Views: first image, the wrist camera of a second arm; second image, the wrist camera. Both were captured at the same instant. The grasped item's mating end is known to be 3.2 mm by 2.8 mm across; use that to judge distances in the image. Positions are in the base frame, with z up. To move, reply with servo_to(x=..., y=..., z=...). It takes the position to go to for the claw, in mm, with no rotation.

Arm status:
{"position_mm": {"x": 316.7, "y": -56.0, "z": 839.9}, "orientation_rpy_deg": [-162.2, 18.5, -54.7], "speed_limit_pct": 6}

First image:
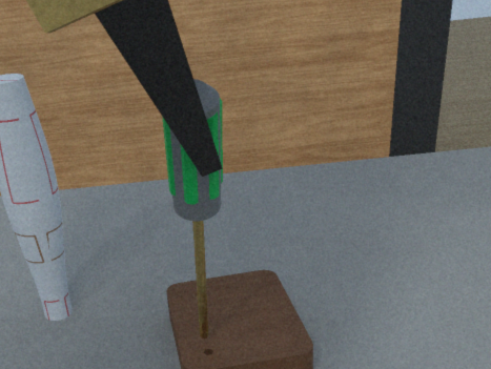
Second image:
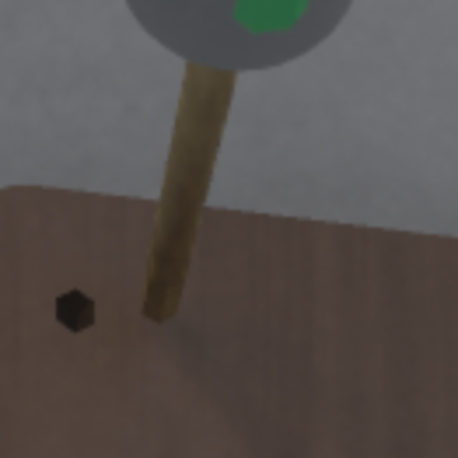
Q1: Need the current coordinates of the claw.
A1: {"x": 316.7, "y": -56.0, "z": 839.9}
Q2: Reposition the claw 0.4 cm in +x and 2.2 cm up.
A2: servo_to(x=320.7, y=-56.0, z=861.9)
